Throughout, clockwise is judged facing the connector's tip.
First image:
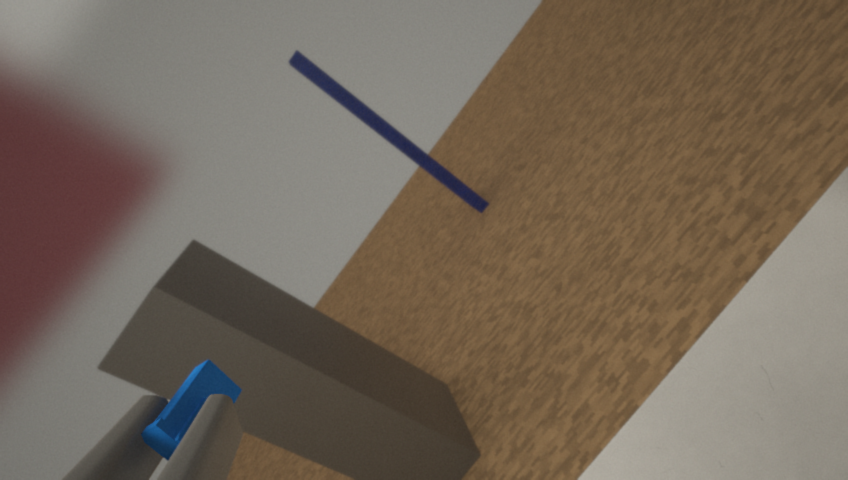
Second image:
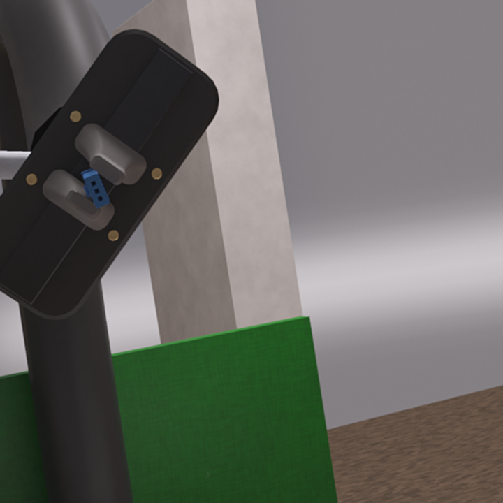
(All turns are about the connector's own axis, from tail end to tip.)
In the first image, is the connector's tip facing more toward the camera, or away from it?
Away

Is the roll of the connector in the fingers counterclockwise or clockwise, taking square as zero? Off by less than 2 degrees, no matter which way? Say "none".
Clockwise
